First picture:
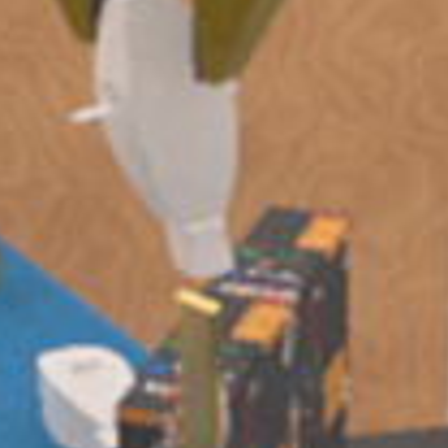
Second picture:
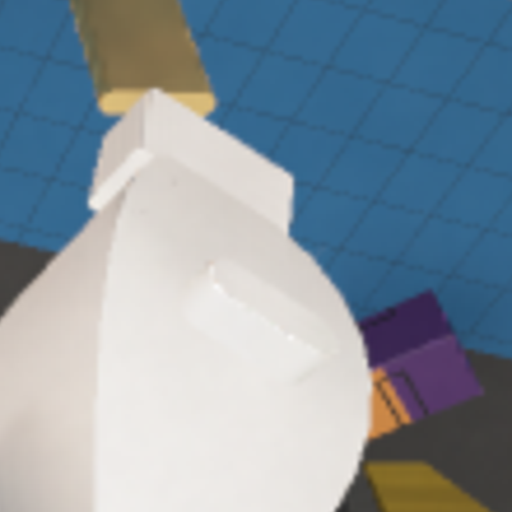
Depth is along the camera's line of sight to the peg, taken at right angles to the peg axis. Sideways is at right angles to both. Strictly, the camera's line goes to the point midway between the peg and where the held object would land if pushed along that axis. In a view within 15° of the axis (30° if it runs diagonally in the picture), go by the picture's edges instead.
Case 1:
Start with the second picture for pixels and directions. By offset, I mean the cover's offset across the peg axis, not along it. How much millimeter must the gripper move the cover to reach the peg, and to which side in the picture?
2 mm to the left
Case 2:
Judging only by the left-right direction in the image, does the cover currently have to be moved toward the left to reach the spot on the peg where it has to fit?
Yes
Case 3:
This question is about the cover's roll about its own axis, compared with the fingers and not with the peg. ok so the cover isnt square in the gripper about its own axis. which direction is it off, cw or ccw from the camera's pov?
cw
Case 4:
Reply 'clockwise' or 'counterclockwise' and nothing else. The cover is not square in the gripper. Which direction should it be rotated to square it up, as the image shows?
counterclockwise
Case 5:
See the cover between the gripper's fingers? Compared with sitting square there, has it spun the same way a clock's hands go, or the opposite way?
It has spun the same way as a clock's hands, by 26°.
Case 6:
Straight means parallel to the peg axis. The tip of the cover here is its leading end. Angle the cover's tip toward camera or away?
toward
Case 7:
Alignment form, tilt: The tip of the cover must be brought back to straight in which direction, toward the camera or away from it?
The tip must be brought back 9° toward the camera.
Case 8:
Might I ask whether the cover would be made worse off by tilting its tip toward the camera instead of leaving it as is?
No
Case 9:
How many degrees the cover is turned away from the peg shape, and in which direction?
25° clockwise
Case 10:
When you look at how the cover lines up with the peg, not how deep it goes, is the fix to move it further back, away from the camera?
No
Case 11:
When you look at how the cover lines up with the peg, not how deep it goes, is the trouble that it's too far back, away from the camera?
Yes
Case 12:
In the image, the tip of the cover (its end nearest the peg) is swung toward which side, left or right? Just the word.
right
